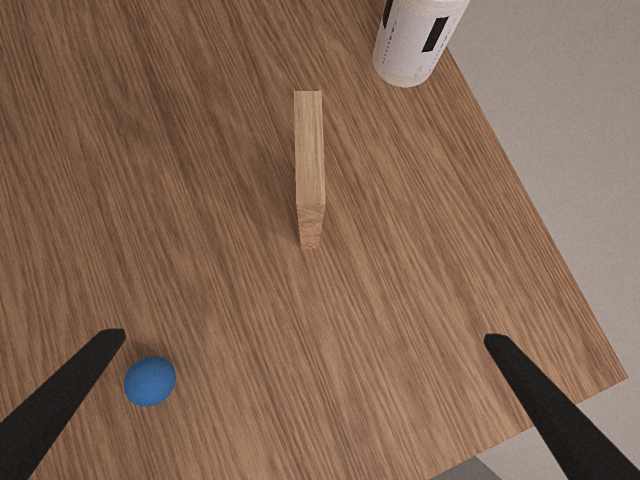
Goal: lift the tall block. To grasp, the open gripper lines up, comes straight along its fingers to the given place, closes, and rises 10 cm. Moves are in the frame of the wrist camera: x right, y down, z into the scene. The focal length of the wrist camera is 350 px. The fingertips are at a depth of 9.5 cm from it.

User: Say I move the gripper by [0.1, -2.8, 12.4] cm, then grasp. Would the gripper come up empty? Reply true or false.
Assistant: true

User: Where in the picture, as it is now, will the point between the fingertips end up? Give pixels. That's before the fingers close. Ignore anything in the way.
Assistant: [316, 237]

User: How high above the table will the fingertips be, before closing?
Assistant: 5.5 cm

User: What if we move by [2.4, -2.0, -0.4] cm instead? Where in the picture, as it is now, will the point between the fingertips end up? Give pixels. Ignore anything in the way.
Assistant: [401, 262]

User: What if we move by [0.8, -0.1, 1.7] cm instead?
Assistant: [333, 317]

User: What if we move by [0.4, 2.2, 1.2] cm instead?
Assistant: [320, 397]

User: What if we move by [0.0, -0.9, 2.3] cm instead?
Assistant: [310, 288]

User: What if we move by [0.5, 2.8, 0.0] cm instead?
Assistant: [325, 437]

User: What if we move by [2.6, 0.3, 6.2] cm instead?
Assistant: [371, 305]
